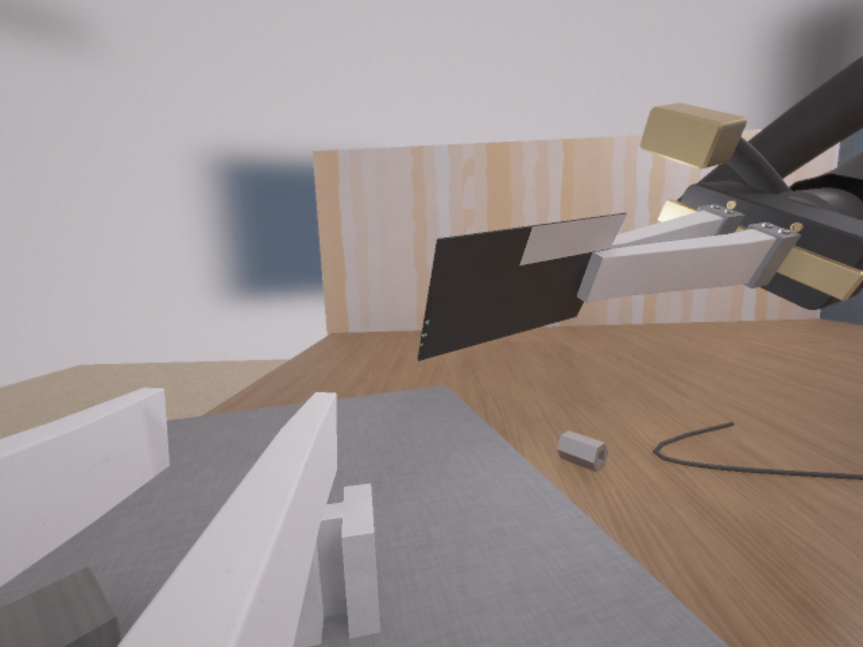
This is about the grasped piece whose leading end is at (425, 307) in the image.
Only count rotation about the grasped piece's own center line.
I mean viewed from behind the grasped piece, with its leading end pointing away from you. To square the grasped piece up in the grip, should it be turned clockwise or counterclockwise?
clockwise
